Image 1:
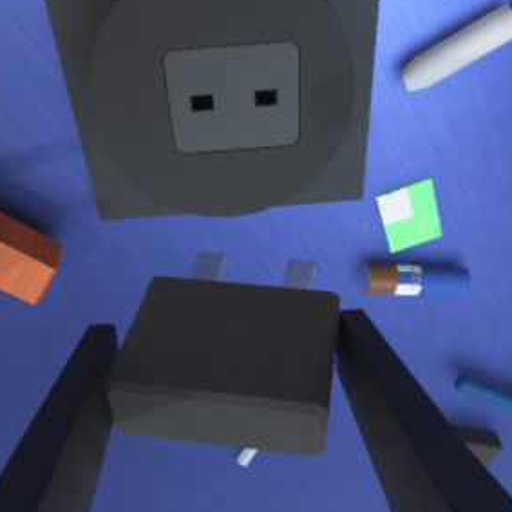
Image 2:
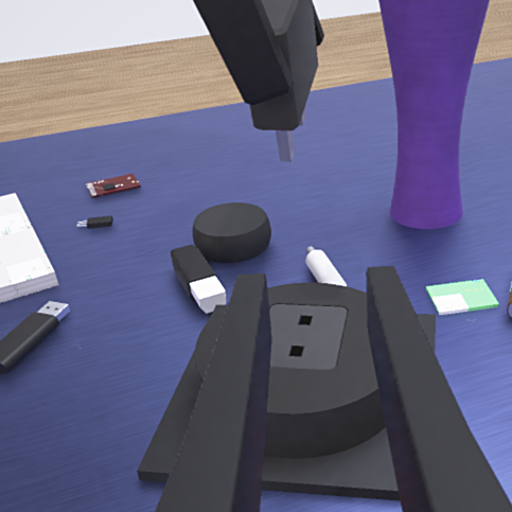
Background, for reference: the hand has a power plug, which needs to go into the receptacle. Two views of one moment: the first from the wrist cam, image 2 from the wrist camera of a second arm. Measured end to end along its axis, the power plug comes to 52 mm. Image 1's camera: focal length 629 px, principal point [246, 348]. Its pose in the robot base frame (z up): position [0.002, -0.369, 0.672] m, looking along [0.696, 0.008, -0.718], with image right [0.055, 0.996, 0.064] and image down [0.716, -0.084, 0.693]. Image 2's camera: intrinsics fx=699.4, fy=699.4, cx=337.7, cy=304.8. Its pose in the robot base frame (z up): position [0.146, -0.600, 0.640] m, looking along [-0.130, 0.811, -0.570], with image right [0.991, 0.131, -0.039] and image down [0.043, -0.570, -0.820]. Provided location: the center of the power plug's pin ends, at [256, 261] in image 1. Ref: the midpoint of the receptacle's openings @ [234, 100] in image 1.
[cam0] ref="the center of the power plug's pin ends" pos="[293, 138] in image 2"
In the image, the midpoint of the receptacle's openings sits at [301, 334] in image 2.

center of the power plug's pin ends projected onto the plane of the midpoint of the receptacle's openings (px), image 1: [237, 110]
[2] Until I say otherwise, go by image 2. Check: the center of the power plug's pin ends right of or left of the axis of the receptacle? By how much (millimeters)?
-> 3.4 mm right
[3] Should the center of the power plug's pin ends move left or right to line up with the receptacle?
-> left
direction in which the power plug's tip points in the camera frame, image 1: [0.17, -0.69, 0.70]
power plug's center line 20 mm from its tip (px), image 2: [286, 89]
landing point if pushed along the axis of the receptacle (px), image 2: [309, 333]
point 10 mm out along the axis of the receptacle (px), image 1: [235, 113]
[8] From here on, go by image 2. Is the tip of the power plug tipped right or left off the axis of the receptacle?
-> right
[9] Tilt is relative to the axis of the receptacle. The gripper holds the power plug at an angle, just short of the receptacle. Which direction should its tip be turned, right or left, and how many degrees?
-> Left, 3 degrees
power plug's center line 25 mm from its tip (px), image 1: [238, 329]
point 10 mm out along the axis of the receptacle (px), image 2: [299, 315]
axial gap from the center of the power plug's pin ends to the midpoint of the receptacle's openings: 88.3 mm
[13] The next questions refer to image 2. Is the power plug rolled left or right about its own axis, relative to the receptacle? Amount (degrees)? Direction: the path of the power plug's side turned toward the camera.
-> 2° left
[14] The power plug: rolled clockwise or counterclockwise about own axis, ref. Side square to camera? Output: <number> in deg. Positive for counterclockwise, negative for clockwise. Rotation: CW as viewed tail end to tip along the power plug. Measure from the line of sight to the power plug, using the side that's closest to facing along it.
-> -16
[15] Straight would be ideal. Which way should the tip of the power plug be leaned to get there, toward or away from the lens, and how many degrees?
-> Toward the lens, 13°
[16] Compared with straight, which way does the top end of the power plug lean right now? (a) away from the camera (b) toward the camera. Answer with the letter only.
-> b
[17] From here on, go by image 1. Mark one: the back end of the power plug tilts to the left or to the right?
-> left
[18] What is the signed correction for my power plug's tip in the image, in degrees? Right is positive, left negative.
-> -13°
